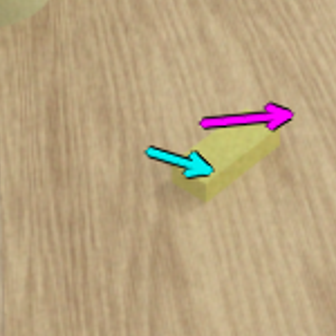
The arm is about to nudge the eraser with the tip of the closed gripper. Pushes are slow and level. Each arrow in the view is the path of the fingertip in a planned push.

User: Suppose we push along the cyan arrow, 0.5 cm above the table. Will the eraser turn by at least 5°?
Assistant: Yes
